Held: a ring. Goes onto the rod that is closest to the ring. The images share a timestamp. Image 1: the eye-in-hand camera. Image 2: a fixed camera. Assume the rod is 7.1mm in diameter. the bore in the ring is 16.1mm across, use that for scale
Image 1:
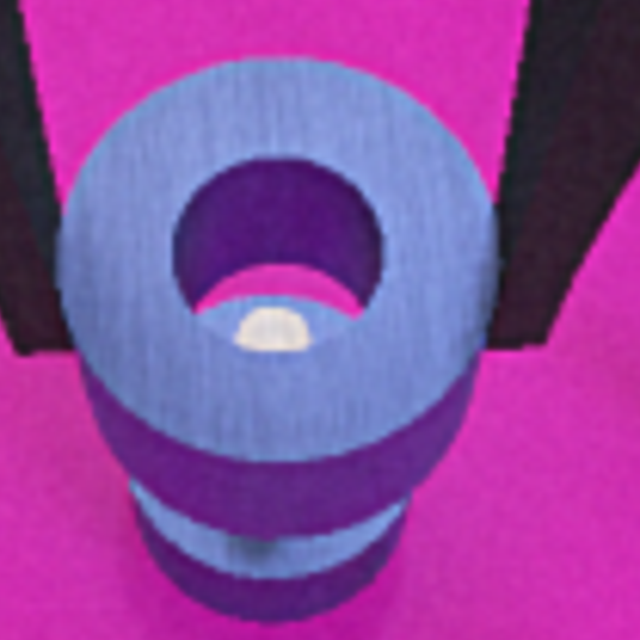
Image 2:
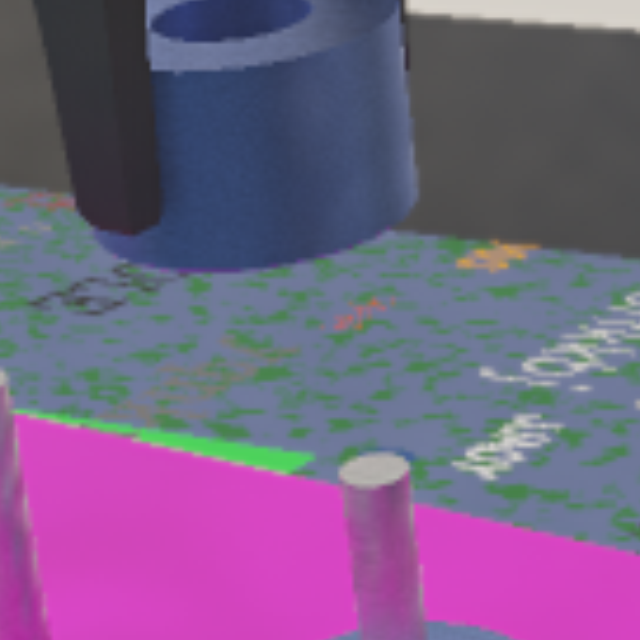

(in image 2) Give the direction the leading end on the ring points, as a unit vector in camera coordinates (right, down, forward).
[0.10, 0.94, 0.34]
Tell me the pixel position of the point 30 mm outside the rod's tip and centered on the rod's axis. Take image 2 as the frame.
[341, 198]
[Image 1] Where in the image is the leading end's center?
[278, 351]
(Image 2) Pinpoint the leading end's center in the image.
[254, 208]
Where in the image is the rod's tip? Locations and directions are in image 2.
[374, 470]
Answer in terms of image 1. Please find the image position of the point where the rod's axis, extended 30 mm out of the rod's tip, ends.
[275, 208]
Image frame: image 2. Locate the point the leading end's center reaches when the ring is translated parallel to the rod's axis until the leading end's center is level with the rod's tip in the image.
[285, 445]
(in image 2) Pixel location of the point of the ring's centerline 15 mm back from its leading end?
[237, 68]
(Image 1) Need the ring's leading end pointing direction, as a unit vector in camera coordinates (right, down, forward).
[0.04, 0.36, 0.93]
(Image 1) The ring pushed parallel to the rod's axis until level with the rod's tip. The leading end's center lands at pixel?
[276, 453]
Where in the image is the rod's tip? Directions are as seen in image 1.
[273, 339]
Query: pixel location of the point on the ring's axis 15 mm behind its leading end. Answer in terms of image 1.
[278, 280]
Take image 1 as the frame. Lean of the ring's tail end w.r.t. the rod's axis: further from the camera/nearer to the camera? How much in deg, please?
0 deg
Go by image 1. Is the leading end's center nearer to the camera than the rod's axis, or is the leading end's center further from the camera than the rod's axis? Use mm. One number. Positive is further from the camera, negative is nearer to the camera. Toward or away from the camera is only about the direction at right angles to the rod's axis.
-11.8
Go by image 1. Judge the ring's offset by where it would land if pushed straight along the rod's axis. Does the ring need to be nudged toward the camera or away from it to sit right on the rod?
Away from it
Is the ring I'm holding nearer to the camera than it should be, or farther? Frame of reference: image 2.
It's farther than it should be.
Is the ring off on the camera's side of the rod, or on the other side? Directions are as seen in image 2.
the other side
